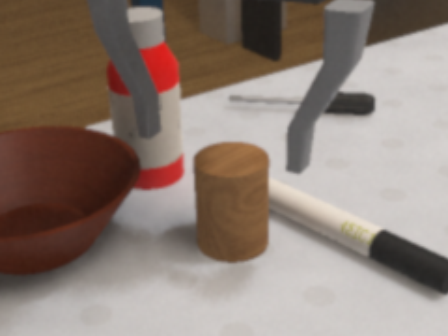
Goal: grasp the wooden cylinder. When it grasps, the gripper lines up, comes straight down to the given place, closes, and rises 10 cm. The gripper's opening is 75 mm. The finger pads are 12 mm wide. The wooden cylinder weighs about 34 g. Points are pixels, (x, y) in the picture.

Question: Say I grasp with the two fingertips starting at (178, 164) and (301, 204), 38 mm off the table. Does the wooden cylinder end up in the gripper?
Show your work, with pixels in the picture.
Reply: Way in: clear.
The fingers overlap it by 13 mm from their tips.
Width at the pads: 37 mm
Once gripped, the pads press on it head-on.
Weight: about 34 g
Center of mass: (231, 201), 1 mm horizontally from the middle of where it's gripped
The pads can hold that.
Answer: Yes
